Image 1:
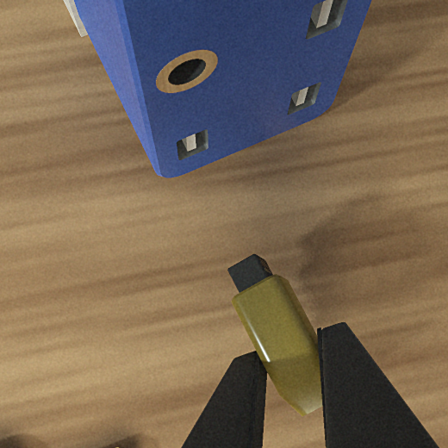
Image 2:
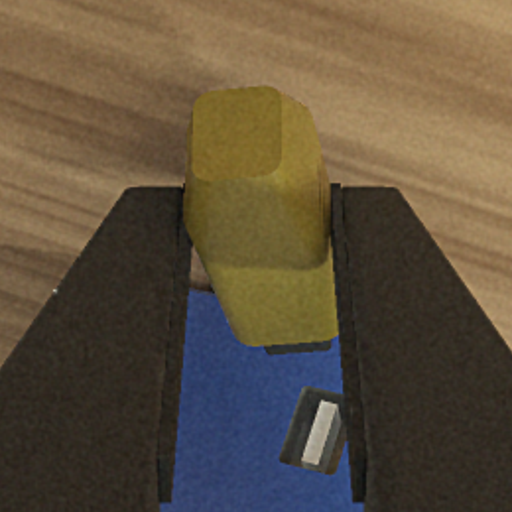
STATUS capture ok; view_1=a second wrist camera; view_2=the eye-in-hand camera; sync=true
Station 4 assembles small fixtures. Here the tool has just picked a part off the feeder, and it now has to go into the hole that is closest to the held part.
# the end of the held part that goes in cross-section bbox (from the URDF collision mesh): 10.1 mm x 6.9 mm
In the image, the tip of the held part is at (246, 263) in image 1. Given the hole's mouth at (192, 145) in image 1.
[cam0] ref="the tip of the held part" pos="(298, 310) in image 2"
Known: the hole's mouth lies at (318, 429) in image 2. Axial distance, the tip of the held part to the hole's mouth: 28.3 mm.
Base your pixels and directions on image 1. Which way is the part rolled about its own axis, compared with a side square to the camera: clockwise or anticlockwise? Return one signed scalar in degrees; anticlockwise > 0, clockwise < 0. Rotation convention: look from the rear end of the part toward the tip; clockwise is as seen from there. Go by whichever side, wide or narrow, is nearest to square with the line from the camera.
+9
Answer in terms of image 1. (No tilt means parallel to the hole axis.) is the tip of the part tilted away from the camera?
yes
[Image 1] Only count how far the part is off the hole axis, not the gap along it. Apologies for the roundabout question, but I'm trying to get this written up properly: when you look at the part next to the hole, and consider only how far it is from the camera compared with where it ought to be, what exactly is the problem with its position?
It's too far from the camera
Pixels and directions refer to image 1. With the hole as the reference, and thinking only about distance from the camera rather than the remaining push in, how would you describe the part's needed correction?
Closer to the camera
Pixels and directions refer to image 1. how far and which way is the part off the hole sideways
1.0 mm left
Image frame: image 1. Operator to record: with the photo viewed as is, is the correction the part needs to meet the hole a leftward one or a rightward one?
Rightward
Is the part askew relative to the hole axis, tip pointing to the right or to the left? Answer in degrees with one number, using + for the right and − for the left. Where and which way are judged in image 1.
-1
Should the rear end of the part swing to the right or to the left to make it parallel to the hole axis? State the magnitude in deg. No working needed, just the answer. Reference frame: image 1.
Left, 1°
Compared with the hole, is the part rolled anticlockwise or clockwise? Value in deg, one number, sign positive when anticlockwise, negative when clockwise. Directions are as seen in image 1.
+18
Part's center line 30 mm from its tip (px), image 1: (310, 387)
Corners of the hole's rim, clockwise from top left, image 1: (176, 141), (207, 128), (208, 148), (178, 161)
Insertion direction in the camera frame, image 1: [-0.44, -0.89, 0.07]
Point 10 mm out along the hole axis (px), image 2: (308, 394)
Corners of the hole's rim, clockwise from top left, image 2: (303, 384), (359, 397), (334, 476), (277, 461)
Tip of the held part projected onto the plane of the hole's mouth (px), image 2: (328, 421)
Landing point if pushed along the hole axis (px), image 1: (189, 149)
